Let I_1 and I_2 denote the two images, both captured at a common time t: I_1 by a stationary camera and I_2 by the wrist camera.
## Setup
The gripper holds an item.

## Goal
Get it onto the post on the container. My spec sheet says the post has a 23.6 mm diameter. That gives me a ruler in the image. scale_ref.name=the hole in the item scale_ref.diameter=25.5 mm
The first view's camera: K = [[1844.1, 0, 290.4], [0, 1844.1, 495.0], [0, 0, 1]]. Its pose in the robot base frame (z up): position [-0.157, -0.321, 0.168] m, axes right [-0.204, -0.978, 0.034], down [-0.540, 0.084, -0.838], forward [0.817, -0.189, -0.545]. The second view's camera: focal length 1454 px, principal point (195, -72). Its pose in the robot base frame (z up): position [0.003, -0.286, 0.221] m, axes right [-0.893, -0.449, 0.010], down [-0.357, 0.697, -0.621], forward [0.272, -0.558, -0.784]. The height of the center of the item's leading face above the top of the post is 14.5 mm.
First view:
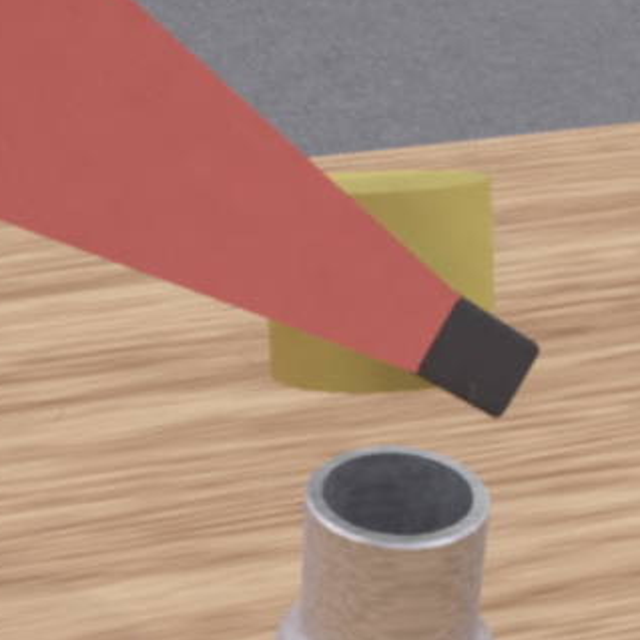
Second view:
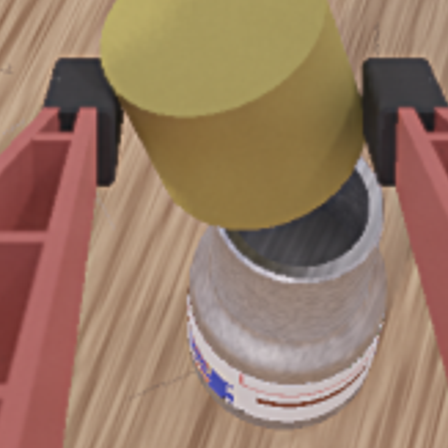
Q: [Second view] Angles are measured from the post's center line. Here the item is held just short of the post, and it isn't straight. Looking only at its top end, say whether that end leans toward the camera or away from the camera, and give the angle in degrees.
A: Away from the camera, 5.3°
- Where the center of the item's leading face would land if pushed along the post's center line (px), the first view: (376, 469)
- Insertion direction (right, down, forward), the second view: [-0.01, 0.62, 0.78]
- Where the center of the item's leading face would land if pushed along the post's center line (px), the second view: (256, 192)
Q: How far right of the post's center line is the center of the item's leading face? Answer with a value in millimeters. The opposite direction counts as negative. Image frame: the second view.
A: -6.0
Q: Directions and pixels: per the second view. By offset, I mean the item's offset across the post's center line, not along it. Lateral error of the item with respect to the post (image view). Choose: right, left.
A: Left
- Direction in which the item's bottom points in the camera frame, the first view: [0.05, 0.97, 0.25]
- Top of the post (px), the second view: (299, 201)
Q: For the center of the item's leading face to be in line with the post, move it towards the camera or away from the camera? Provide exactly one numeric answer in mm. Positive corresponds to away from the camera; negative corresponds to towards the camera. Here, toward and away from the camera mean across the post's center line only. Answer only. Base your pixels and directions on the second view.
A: -0.6
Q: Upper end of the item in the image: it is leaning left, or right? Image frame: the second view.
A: left
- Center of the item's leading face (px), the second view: (261, 139)
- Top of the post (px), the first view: (397, 492)
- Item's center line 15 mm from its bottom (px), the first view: (378, 251)
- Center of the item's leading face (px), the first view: (383, 371)
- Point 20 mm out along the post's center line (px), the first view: (408, 354)
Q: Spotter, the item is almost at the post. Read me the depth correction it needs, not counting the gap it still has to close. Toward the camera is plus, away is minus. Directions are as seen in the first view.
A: +5.3 mm
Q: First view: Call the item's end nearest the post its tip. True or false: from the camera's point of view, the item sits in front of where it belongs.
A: False
